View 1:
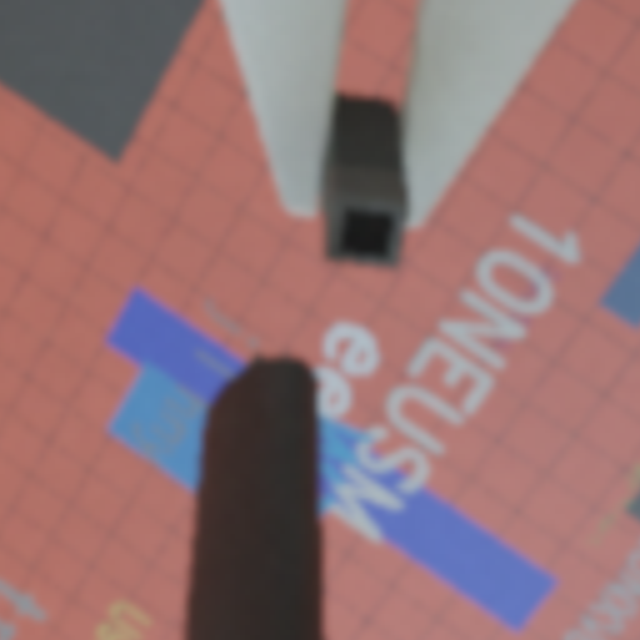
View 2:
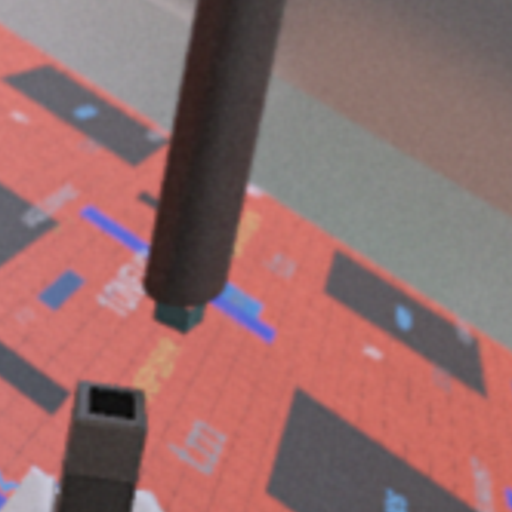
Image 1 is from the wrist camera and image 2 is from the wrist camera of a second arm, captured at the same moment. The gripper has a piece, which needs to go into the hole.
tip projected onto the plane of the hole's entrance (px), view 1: (261, 370)
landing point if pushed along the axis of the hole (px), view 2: (175, 331)
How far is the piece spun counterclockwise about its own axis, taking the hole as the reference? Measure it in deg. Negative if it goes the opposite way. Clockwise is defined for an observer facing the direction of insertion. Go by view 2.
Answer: -33
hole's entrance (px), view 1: (366, 233)
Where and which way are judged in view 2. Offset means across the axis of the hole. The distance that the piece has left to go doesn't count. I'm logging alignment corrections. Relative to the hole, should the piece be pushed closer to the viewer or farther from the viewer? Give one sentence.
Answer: It should be pushed closer to the viewer.
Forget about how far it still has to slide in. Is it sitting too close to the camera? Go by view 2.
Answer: No
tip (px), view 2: (177, 321)
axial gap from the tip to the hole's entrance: 1.3 mm
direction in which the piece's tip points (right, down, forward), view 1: [0.03, -0.34, 0.94]
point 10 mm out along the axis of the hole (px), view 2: (128, 316)
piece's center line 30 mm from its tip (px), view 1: (254, 593)
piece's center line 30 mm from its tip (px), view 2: (225, 83)
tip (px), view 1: (261, 378)
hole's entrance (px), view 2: (111, 402)
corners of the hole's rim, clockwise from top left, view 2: (88, 385), (134, 392), (136, 420), (88, 413)
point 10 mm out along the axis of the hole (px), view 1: (371, 288)
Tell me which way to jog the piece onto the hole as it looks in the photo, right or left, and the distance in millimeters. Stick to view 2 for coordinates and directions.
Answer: Left, 5.3 millimeters
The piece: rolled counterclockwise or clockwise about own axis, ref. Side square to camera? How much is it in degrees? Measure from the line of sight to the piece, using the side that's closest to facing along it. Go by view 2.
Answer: Can't tell exactly from this view: probably between 31° clockwise and 2° clockwise. A closer look or another angle would help.
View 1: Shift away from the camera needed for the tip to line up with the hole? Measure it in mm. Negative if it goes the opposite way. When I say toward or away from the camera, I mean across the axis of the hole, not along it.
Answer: -14.8
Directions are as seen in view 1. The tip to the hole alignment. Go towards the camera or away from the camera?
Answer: towards
